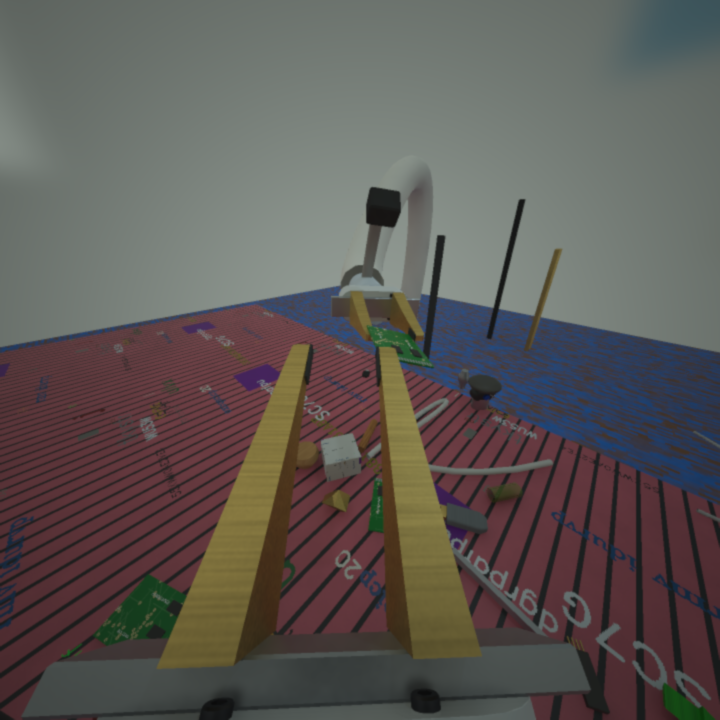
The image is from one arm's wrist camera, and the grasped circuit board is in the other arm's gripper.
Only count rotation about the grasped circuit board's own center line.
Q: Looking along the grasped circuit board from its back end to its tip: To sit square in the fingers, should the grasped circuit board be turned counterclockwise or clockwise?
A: Clockwise

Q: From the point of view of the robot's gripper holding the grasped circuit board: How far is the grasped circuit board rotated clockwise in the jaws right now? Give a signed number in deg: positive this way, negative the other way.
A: -12

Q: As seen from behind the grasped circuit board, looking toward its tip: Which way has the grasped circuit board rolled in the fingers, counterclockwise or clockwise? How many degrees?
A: Counterclockwise, 12°

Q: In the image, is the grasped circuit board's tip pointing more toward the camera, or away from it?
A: Toward

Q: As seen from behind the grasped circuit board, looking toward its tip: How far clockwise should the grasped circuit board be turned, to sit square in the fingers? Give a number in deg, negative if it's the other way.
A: 12
